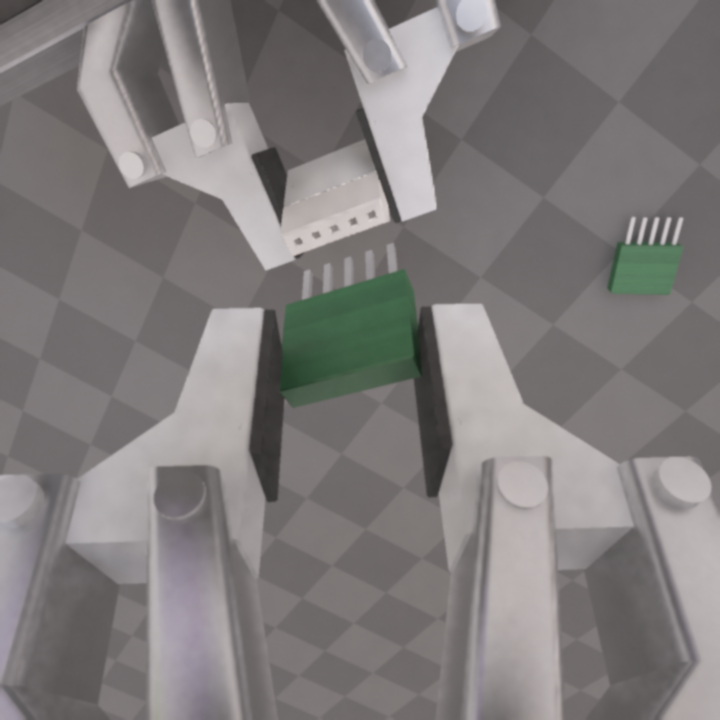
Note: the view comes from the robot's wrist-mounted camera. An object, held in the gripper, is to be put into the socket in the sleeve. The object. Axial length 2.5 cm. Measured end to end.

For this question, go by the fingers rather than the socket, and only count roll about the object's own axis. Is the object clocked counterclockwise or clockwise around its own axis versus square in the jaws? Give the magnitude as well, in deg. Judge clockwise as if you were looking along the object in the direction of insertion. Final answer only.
21° counterclockwise

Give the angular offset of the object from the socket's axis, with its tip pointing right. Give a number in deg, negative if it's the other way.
1

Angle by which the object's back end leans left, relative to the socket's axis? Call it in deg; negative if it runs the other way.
1

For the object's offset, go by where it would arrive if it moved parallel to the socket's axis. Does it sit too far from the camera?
No.

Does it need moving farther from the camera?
Yes.

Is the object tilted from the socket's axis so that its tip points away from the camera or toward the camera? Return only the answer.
toward

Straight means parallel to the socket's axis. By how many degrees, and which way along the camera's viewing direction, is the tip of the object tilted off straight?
3° toward the camera
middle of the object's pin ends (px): [348, 259]
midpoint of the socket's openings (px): [334, 229]
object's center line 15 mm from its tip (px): [349, 329]
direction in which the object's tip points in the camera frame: [-0.02, -0.77, 0.63]
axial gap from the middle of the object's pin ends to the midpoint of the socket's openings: 12.0 mm
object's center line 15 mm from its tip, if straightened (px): [350, 325]
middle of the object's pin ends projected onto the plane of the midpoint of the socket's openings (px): [347, 218]
